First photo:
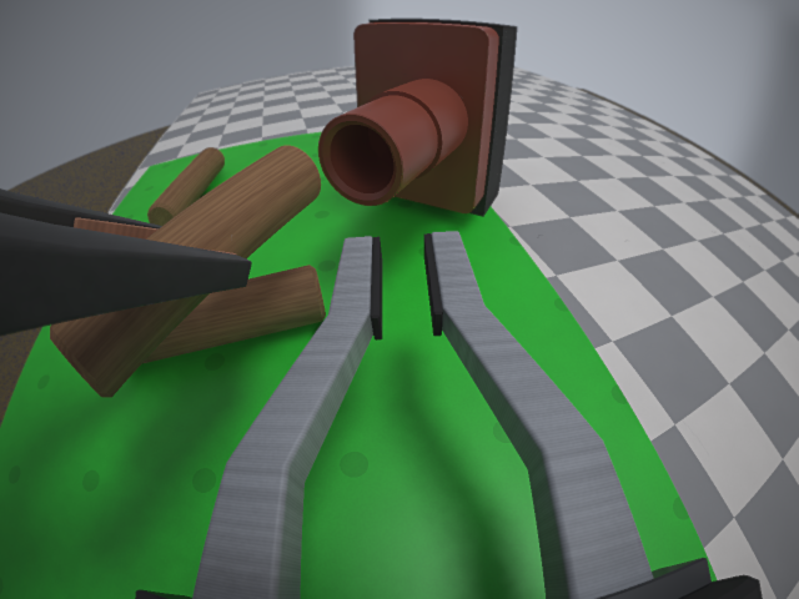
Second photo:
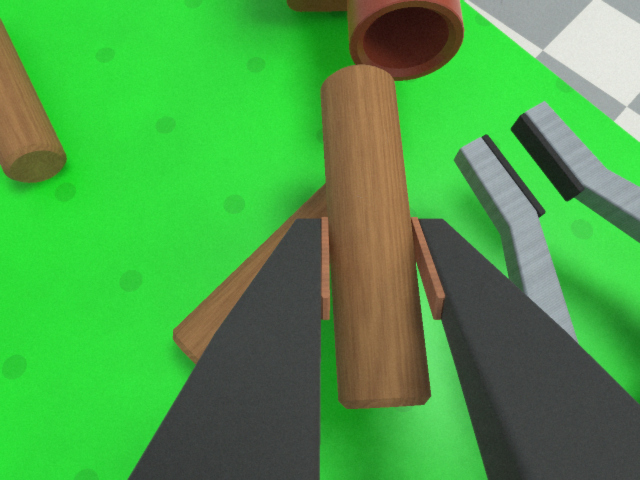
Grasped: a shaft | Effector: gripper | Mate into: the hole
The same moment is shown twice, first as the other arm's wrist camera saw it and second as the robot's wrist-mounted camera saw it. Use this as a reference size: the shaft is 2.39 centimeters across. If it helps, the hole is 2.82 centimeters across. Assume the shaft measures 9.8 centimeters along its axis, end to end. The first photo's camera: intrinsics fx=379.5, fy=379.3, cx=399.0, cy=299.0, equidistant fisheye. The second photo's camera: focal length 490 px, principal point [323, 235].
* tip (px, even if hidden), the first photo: [297, 172]
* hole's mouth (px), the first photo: [357, 161]
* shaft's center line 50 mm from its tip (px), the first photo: [196, 250]
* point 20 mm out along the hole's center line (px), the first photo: [325, 183]
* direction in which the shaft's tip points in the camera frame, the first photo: [0.43, -0.64, 0.63]
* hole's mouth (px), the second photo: [405, 45]
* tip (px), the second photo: [357, 84]
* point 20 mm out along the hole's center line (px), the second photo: [410, 95]
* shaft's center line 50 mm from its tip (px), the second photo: [369, 231]
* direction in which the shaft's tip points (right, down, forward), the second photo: [-0.05, -0.94, 0.32]
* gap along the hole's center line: 15 mm
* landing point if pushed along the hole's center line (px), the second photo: [355, 47]
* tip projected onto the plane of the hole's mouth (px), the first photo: [321, 158]
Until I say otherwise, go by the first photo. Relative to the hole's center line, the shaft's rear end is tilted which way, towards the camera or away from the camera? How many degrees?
0°
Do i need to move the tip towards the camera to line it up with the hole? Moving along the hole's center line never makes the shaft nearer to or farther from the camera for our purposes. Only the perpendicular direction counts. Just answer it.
yes
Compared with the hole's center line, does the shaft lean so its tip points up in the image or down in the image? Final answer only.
up
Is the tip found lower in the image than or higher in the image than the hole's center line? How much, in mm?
higher, 9 mm
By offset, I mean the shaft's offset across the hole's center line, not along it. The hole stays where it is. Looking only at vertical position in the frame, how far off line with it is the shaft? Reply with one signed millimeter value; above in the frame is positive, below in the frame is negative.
+9 mm
